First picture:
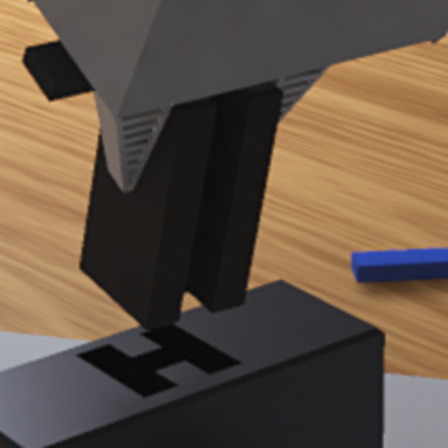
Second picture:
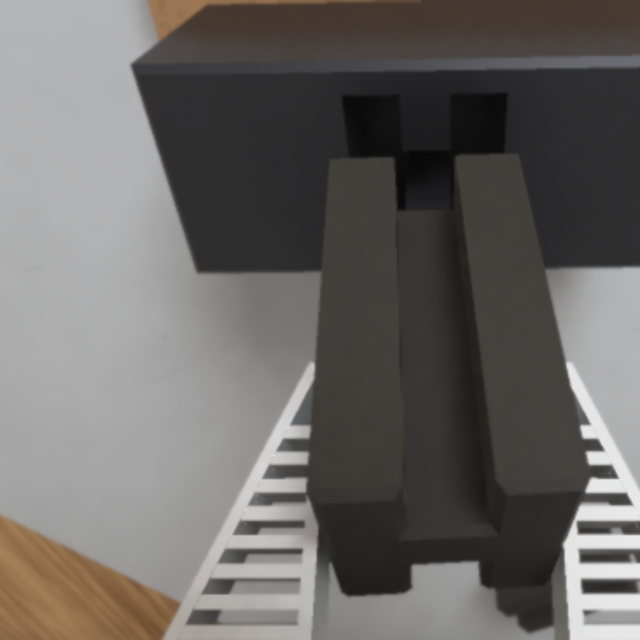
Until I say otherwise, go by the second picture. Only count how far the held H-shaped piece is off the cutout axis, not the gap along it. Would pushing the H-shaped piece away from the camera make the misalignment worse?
Yes
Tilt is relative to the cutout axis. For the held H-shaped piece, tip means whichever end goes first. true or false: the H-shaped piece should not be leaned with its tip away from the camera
false
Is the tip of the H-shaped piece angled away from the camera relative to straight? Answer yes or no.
no
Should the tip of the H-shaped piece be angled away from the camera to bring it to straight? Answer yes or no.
yes
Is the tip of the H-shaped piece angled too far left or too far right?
Too far left
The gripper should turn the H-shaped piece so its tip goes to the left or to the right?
So the tip goes to the right.
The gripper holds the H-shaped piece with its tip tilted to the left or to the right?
The tip is tilted to the left.
